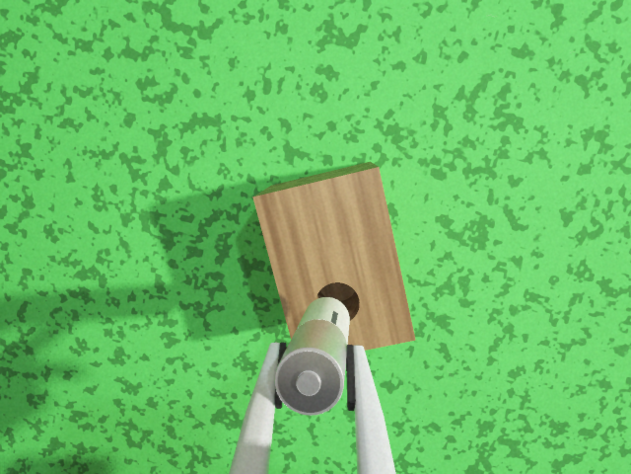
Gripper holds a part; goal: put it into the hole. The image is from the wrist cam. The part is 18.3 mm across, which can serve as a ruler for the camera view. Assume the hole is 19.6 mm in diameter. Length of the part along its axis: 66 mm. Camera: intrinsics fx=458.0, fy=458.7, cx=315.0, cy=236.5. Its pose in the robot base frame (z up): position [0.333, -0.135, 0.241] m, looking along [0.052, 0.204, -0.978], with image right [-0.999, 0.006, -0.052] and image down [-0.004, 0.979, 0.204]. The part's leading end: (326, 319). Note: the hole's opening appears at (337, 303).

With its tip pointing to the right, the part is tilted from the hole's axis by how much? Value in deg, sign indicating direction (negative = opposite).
+3
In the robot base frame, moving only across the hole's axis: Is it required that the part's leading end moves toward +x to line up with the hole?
No
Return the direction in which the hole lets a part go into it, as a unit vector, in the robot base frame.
[0.00, 0.00, -1.00]
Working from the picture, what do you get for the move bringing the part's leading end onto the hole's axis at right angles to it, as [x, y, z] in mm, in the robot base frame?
[-4.2, 0.6, 0.0]
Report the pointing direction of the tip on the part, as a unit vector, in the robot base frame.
[-0.04, 0.13, -0.99]
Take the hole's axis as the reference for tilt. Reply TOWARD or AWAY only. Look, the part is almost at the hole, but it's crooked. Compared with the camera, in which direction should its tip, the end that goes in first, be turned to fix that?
TOWARD
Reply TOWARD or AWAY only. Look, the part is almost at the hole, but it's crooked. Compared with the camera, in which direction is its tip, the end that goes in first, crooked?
AWAY
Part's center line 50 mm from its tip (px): (314, 362)
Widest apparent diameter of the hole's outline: 44 px
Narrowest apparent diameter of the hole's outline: 42 px
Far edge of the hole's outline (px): (336, 324)
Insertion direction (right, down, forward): [0.05, -0.20, 0.98]
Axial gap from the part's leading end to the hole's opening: 20 mm
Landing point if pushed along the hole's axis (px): (328, 302)
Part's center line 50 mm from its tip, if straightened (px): (322, 383)
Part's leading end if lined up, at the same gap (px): (337, 320)
